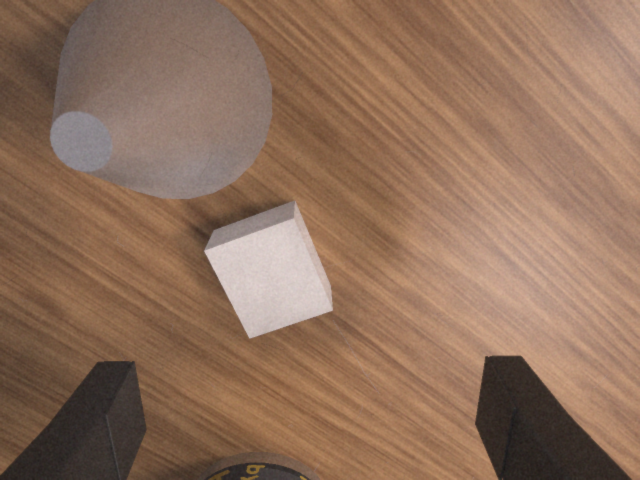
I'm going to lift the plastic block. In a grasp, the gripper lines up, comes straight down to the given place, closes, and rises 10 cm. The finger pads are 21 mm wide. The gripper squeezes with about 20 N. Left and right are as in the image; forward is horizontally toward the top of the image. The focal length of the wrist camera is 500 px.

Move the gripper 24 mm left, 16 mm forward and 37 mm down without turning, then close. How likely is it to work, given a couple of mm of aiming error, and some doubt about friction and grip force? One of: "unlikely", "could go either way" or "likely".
likely
